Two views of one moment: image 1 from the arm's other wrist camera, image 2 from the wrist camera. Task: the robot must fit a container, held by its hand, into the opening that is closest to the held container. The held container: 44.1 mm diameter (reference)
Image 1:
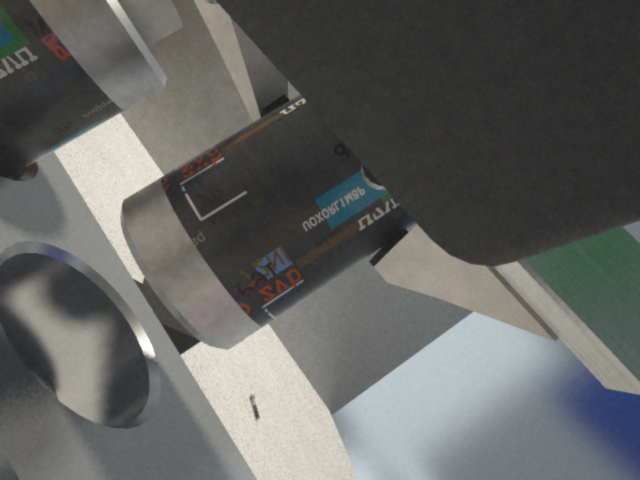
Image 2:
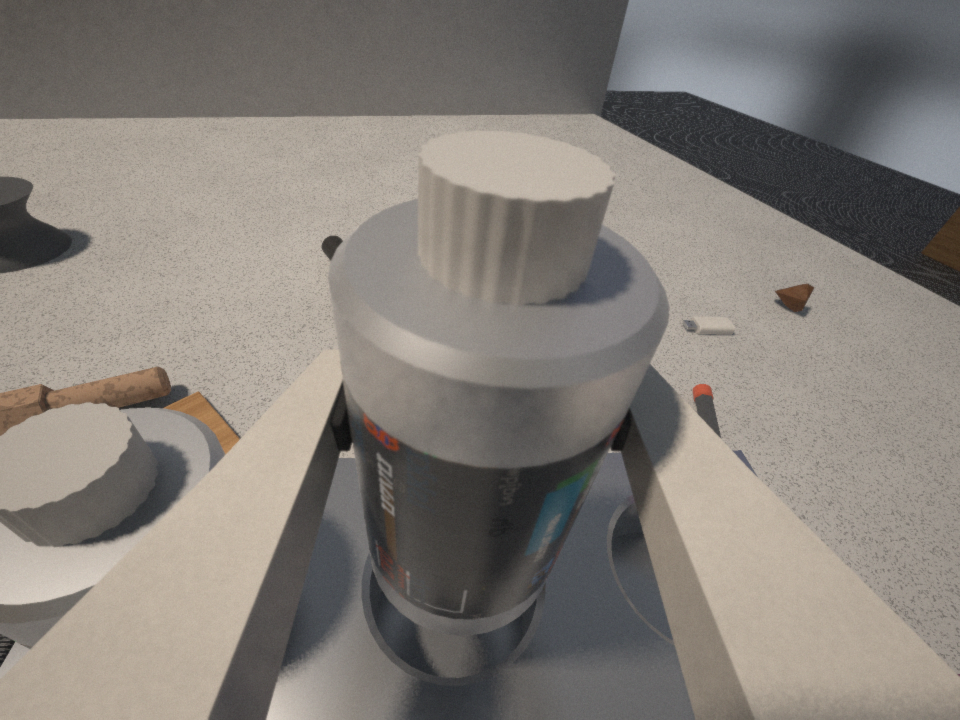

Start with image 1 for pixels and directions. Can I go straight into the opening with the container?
Yes. It's lined up and straight, so push it straight in.
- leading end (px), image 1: (176, 277)
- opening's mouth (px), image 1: (92, 329)
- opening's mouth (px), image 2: (455, 575)
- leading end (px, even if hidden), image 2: (462, 537)
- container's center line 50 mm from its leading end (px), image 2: (482, 398)
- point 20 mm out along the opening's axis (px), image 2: (459, 542)
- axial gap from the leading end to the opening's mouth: 22.9 mm
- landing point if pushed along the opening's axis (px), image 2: (456, 575)
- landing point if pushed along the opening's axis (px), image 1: (93, 330)
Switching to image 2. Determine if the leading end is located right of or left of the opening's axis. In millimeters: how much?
right, 0.5 mm
